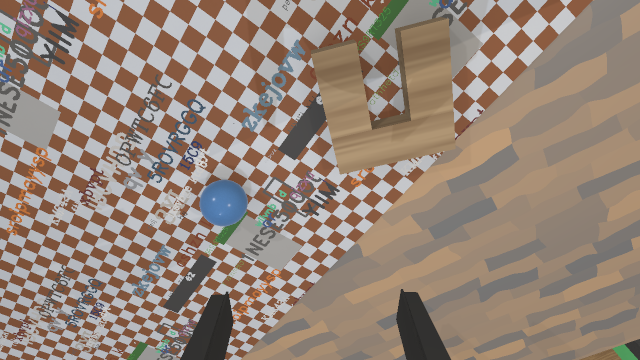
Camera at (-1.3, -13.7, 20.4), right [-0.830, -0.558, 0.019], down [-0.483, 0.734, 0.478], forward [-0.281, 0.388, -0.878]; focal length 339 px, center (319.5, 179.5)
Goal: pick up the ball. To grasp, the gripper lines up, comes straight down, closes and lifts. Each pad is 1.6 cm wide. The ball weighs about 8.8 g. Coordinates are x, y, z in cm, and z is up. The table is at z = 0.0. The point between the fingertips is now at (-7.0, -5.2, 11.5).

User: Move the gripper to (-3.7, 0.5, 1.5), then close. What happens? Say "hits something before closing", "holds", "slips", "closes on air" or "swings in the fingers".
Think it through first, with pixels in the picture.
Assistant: Open fingertips: (179, 218) and (274, 217)
Their height above the table: 1.5 cm
Way in: clear.
The fingers overlap it by 1.5 cm from their tips.
Width at the pads: 2.9 cm
Once gripped, the pads press on it about 20° from head-on.
Weight: about 8.8 g
Center of mass: (224, 202), 0.9 cm horizontally from the middle of where it's gripped
The pads can hold that.
Answer: holds

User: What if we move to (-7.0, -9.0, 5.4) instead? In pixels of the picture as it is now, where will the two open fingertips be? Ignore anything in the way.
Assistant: (293, 160) and (421, 159)

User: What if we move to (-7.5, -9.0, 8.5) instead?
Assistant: (299, 198) and (450, 197)
